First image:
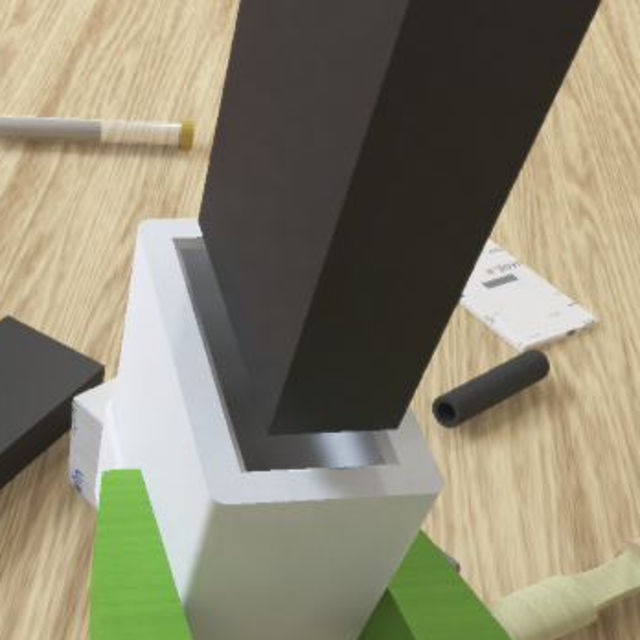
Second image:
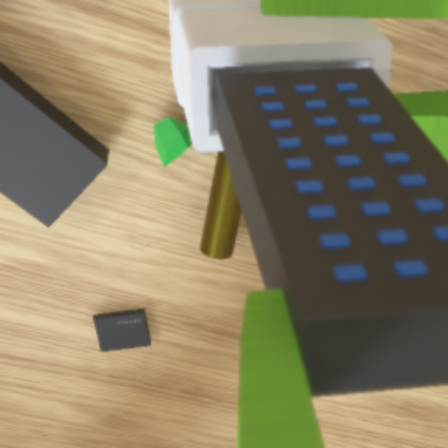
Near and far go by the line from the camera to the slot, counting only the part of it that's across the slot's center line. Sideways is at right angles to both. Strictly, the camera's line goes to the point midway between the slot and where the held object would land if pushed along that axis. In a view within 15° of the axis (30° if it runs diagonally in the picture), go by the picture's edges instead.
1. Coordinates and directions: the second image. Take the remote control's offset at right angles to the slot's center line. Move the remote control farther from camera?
Yes
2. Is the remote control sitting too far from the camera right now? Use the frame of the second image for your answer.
No
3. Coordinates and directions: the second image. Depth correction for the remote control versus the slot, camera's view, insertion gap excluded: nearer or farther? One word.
farther
